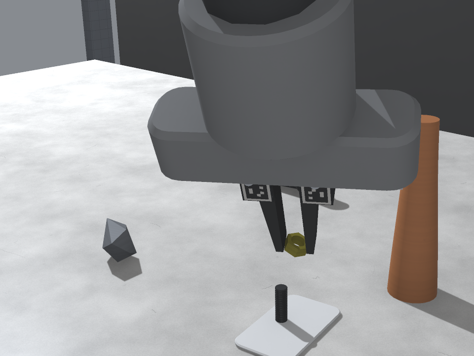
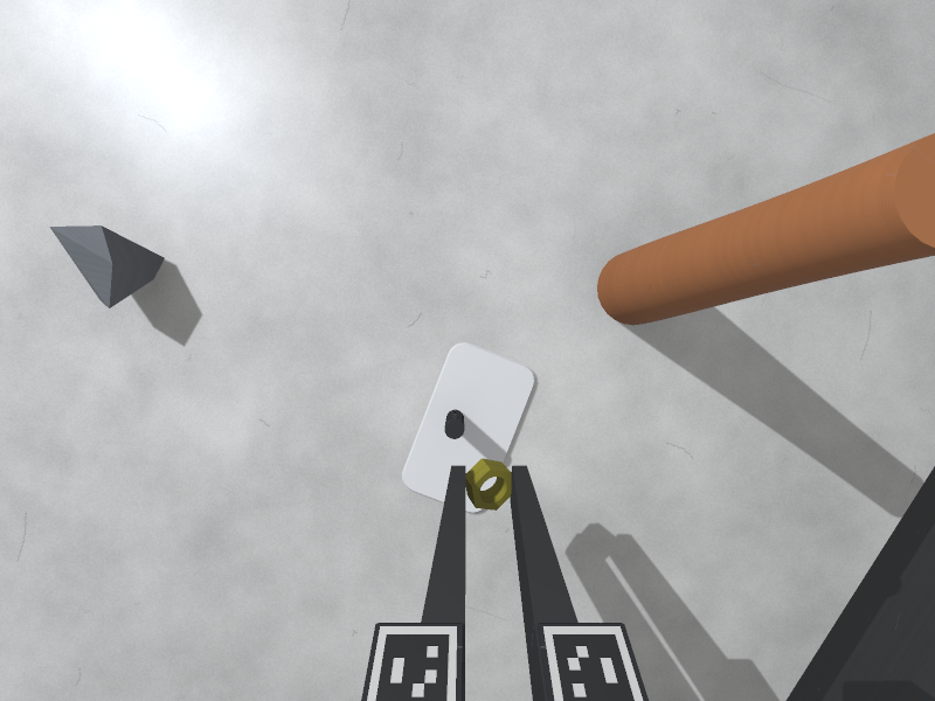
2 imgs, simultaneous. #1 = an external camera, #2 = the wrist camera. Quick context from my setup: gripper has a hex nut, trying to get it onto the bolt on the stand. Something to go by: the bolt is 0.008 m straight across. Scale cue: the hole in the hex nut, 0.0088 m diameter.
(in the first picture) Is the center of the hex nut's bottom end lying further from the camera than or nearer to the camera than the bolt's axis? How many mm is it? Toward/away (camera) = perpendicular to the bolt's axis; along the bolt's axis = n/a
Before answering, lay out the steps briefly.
Leading end at (294, 248), bolt at (281, 287)
Gap along the axis ≈ 31.3 mm
Pushed straight on, it lands at (294, 295)
Its miss has a component of 8.3 px nearer to the camera
Scale that way ≈ 0.82 px/mm
Offset = 8.3 / 0.82 = 10.1 mm
So: Nearer, 10.1 mm
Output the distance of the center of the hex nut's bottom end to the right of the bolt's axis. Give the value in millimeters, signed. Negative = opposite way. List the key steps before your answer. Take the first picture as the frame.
Leading end at (294, 248), bolt at (281, 287)
Gap along the axis ≈ 31.3 mm
Pushed straight on, it lands at (294, 295)
Its miss has a component of 13.3 px to the right
Scale that way ≈ 1.63 px/mm
Offset = 13.3 / 1.63 = 8.2 mm
So: 8.2
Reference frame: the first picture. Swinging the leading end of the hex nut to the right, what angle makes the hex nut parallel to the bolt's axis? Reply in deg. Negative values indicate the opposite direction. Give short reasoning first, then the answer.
Leading end at (294, 248)
10 mm back along its center line: (300, 237)
If it were straight, that would be at (294, 233)
The difference has a component of 5.2 px to the right
At about 1.72 px/mm, that's 5.2 / 1.72 = 3.0 mm
Its back end leans asin(3.0 / 10) = 17° that way, so its leading end points to the left
So: 17
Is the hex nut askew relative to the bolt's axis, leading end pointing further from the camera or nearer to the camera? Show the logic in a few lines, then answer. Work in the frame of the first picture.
Leading end at (294, 248)
10 mm back along its center line: (300, 237)
If it were straight, that would be at (294, 233)
The difference has a component of 2.1 px nearer to the camera
At about 0.73 px/mm, that's 2.1 / 0.73 = 2.9 mm
Its back end leans asin(2.9 / 10) = 17° that way, so its leading end points further from the camera
So: Further
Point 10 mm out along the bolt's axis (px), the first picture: (281, 272)
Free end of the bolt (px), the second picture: (454, 429)
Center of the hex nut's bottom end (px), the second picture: (484, 478)
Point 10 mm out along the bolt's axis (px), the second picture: (454, 435)
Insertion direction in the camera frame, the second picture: [-0.02, -0.02, 1.00]
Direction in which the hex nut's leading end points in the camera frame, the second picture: [-0.36, -0.25, 0.90]
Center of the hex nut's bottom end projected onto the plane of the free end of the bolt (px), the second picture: (479, 451)
